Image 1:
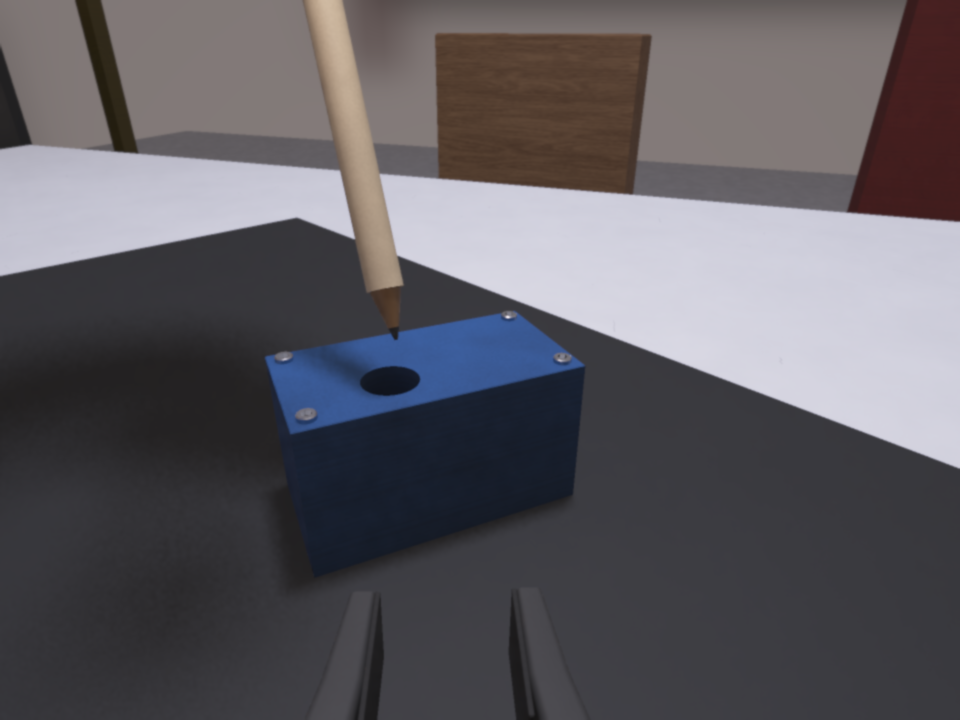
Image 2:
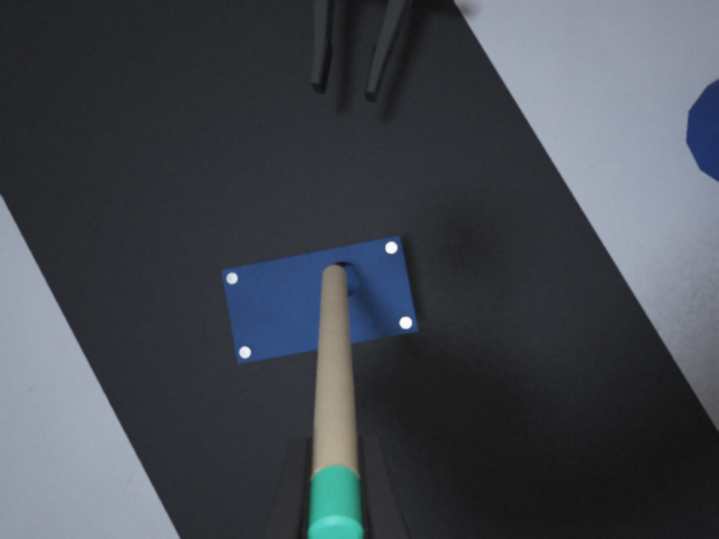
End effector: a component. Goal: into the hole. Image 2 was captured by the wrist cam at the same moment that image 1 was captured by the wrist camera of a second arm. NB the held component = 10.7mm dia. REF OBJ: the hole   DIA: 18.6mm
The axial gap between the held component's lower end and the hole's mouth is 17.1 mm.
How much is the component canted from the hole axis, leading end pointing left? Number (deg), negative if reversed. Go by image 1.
-8
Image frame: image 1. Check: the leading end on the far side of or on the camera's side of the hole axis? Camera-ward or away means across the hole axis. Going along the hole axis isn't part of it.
camera's side
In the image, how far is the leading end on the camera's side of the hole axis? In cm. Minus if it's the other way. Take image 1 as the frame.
+0.7
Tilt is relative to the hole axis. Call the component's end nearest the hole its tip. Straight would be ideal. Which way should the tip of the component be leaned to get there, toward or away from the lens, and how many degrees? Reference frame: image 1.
Away from the lens, 25°
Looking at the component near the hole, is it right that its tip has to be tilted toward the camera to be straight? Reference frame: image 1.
No
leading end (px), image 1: [396, 339]
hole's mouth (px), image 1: [390, 380]
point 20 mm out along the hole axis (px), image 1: [385, 321]
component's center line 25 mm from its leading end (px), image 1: [377, 254]
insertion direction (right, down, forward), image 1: [0.00, 0.88, 0.47]
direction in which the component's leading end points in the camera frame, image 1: [0.20, 0.98, 0.07]
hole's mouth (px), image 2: [342, 279]
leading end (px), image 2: [334, 263]
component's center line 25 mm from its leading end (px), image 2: [334, 286]
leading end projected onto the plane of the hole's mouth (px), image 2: [338, 265]
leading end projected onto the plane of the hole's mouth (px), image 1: [399, 391]
